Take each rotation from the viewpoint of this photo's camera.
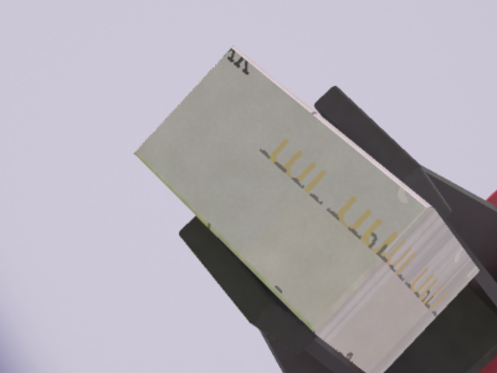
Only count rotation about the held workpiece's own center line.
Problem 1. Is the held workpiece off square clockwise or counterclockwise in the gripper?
Counterclockwise

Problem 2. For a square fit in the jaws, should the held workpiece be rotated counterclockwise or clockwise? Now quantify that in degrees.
Clockwise, 4°
